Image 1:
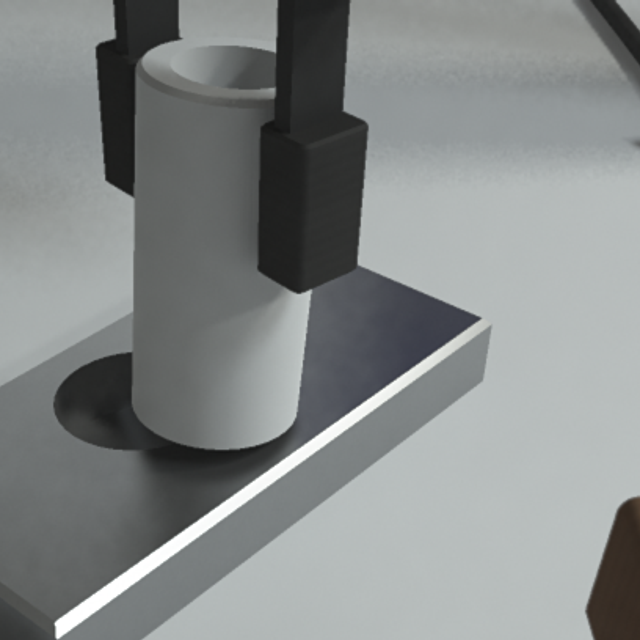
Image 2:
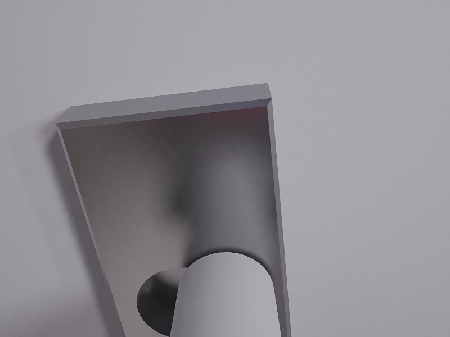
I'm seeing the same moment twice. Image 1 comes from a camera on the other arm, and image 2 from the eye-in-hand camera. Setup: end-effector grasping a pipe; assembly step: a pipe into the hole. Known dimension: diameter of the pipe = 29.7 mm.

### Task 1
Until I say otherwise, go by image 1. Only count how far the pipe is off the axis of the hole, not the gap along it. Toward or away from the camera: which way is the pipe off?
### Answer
Toward the camera
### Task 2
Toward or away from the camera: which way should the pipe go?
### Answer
Away from the camera
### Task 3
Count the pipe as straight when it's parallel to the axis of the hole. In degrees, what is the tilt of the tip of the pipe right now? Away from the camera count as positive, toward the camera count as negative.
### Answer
-4°
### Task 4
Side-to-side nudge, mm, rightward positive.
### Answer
-14.0 mm
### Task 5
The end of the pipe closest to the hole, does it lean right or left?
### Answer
It leans left.
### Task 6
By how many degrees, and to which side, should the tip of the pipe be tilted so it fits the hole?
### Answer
5° to the right
